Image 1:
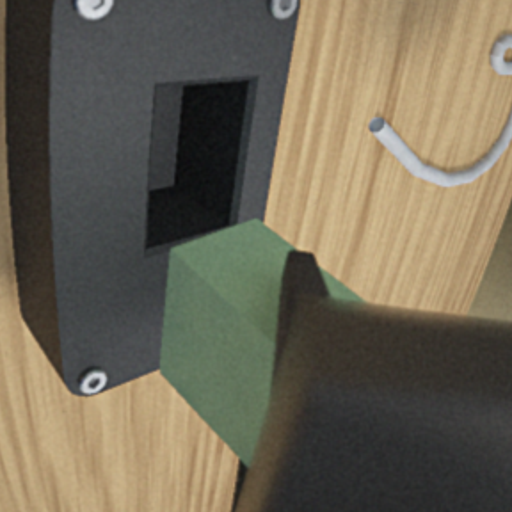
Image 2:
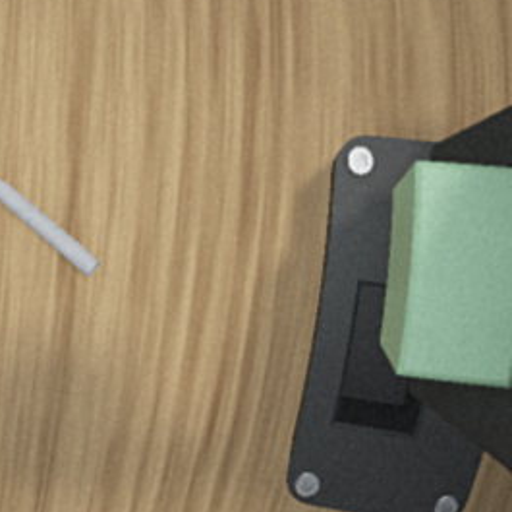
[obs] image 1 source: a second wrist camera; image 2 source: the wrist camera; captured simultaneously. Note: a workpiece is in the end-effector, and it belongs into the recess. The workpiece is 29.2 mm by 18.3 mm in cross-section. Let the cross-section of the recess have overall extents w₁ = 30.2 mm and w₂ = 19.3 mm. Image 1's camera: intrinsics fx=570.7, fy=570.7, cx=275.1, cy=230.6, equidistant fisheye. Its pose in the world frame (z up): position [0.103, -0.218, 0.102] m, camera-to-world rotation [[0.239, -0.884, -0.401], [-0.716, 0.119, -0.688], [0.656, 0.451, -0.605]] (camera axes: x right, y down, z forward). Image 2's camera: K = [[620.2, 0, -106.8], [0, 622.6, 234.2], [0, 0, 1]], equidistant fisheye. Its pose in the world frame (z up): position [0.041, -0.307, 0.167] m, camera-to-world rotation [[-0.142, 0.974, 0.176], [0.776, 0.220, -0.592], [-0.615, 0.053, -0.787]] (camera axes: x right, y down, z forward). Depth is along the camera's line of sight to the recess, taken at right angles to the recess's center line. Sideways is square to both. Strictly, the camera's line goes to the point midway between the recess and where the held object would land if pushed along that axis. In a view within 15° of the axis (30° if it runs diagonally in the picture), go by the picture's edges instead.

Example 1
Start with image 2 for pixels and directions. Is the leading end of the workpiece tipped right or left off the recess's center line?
Right
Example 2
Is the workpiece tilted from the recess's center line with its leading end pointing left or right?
Right
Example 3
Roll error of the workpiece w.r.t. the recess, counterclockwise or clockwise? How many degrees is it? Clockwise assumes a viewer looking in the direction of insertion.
Counterclockwise, 2°
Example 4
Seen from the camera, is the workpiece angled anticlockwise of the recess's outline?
Yes
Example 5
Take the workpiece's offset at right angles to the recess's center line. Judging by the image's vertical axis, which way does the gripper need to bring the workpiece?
Down
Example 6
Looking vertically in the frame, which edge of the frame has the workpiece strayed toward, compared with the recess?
The top edge
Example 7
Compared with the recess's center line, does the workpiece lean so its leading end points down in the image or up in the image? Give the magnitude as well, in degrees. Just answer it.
Down, 5°
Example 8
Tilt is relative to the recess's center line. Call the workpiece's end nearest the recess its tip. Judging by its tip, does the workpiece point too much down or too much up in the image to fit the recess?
down
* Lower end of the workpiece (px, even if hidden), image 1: (202,296)
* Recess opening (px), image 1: (200,166)
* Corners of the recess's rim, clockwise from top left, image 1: (160,89), (253,81), (232,228), (149,252)
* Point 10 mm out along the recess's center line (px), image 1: (234,189)
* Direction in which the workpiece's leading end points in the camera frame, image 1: [-0.68, -0.51, 0.53]
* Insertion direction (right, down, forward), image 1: [-0.66, -0.45, 0.60]
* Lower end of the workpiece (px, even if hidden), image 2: (431,270)
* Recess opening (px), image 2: (391,362)
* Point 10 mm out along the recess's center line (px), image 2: (396,374)
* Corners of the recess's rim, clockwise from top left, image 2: (361,285), (443,296), (414,436), (335,423)
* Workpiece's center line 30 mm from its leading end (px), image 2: (459,272)
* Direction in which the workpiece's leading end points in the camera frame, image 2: [0.65, 0.04, 0.76]
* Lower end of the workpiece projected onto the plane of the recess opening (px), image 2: (422,265)
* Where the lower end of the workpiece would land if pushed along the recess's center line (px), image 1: (174,270)
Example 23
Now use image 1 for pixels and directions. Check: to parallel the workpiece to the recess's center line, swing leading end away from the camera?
Yes
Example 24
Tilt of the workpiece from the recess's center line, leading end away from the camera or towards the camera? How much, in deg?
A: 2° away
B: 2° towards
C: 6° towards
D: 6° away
C
